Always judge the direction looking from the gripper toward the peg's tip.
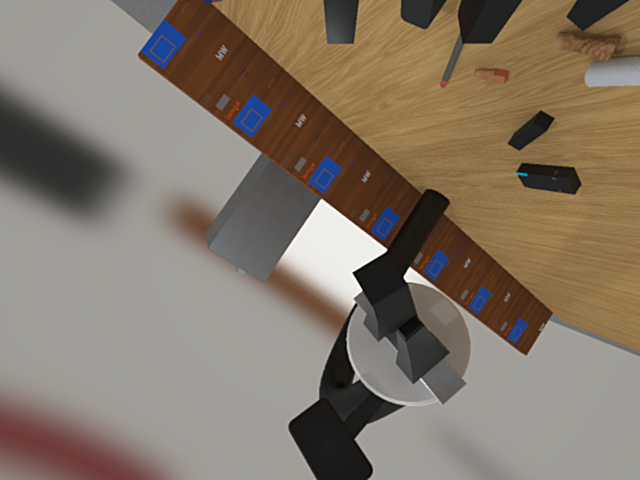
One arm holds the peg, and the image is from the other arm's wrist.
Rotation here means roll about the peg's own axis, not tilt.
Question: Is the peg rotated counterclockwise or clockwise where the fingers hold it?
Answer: counterclockwise

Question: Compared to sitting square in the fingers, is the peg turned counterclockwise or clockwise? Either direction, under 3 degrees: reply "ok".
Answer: counterclockwise
